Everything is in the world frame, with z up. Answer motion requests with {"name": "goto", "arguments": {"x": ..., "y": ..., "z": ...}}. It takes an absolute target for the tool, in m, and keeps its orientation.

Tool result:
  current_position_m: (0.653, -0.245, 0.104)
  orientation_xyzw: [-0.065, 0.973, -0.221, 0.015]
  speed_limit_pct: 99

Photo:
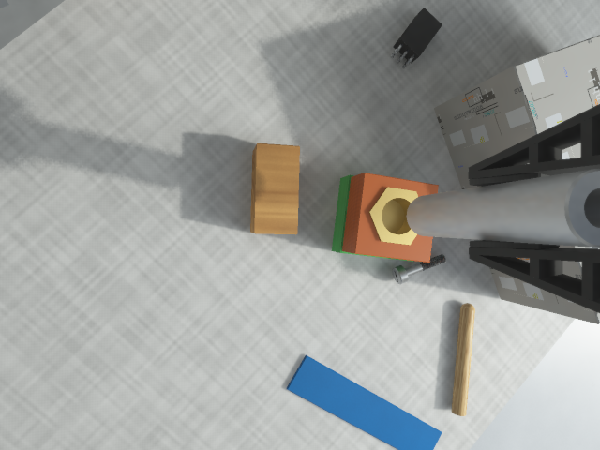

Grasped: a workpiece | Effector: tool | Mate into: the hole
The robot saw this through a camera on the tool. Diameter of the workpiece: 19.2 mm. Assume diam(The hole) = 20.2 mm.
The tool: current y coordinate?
-0.245
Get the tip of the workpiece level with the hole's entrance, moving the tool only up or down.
{"name": "goto", "arguments": {"x": 0.653, "y": -0.245, "z": 0.073}}
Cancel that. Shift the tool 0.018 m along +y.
{"name": "goto", "arguments": {"x": 0.653, "y": -0.227, "z": 0.104}}
